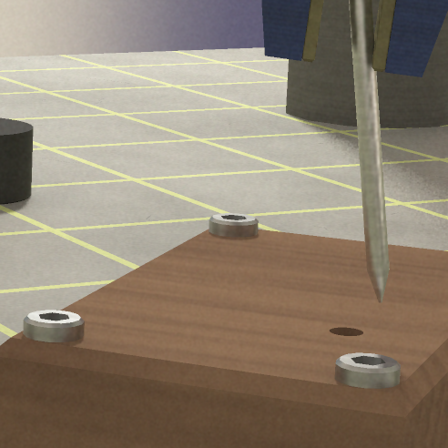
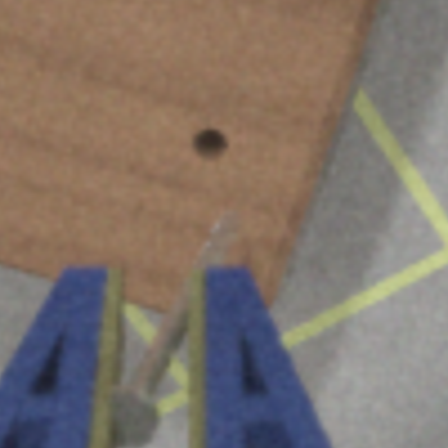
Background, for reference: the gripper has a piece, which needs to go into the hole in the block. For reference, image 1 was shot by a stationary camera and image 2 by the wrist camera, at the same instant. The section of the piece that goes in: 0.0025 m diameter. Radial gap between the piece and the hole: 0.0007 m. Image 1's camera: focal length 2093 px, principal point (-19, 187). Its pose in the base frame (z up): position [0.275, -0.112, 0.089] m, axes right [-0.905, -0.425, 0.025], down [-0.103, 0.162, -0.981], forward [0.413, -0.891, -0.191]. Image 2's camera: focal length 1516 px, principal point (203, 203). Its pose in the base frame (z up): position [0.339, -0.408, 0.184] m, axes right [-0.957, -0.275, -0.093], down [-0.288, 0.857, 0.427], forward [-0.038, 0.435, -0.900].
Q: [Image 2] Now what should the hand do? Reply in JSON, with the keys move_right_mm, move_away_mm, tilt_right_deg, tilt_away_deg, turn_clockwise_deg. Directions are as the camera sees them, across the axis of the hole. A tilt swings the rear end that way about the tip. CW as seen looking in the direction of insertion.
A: {"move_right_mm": -4.3, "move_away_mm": -5.0, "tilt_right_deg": 8, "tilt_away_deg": 3, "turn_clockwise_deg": 0}

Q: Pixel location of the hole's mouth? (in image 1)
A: (346, 331)

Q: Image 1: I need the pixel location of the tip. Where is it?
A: (380, 302)

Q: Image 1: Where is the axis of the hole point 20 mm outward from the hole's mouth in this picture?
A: (356, 159)

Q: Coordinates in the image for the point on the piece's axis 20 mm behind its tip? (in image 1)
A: (368, 123)

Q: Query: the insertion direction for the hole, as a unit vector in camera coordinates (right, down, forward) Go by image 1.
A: [-0.02, 0.98, 0.19]

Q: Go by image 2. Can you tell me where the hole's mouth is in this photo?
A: (210, 144)

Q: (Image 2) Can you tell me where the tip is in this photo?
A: (236, 211)

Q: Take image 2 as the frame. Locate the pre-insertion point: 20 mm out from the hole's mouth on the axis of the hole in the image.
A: (192, 223)

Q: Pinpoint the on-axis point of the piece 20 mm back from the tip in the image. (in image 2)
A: (197, 284)

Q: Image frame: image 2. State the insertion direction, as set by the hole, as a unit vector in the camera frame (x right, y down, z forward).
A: [0.09, -0.43, 0.90]

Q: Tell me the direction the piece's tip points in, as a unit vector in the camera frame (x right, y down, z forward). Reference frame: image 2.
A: [0.21, -0.35, 0.91]

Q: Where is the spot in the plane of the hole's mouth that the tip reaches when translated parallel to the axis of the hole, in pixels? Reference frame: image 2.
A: (240, 191)

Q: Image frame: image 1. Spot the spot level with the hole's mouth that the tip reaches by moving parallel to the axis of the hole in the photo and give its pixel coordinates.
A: (377, 346)

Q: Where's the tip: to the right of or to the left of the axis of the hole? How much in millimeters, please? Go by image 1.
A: 3.6 mm right

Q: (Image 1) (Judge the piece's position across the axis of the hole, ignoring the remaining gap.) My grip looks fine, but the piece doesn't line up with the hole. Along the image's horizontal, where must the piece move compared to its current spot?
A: To the left of it.
